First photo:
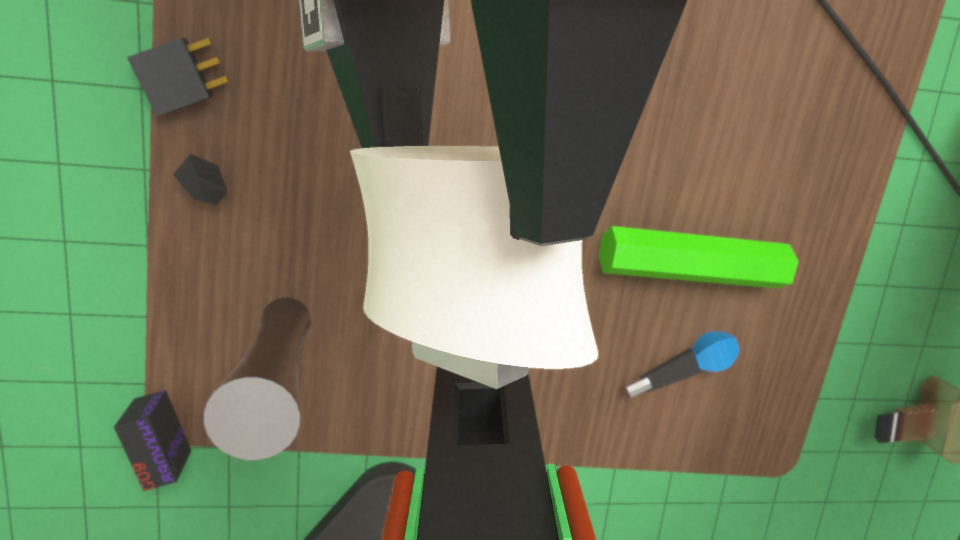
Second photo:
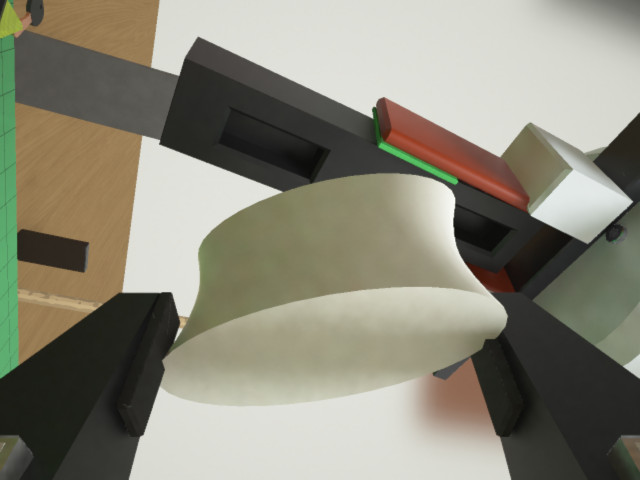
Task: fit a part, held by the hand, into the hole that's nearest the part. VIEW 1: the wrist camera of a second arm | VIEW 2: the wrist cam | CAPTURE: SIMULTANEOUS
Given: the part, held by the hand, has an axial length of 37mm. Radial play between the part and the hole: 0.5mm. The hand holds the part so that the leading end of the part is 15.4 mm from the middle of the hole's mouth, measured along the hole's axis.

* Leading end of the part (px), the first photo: (468, 366)
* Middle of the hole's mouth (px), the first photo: (480, 410)
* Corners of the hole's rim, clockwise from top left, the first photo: (459, 385), (499, 383), (504, 440), (457, 442)
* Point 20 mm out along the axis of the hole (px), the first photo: (476, 315)
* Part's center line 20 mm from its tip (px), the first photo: (463, 253)
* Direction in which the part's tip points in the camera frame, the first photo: [0.04, 0.97, 0.25]
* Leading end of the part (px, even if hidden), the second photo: (320, 211)
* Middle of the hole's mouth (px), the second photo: (272, 148)
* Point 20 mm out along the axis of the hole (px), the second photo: (268, 197)
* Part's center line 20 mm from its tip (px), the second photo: (320, 276)
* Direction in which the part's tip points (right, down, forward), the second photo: [0.00, -0.61, 0.79]
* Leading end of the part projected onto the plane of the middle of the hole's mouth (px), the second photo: (317, 174)
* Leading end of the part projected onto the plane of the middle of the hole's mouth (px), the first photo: (471, 444)
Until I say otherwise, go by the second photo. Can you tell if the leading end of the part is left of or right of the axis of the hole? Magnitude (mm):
10.4 mm right
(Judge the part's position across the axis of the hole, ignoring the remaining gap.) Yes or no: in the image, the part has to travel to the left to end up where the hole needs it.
Yes
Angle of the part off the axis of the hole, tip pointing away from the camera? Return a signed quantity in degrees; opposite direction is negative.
0.9
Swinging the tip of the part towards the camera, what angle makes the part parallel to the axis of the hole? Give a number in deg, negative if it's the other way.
0.9
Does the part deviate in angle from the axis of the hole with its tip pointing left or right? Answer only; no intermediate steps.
Right
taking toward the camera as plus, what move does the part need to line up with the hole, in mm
+6.6 mm
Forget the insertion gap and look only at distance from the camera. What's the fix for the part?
Move it toward the camera.
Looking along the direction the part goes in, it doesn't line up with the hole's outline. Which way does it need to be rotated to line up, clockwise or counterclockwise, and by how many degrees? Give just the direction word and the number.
clockwise 43.9
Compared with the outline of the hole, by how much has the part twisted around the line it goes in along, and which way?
Anticlockwise, 43.9°.
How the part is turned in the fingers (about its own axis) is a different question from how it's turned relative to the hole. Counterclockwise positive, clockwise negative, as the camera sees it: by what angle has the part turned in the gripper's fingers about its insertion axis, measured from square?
17.7°
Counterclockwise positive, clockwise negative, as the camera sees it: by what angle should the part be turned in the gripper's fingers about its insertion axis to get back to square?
-17.7°
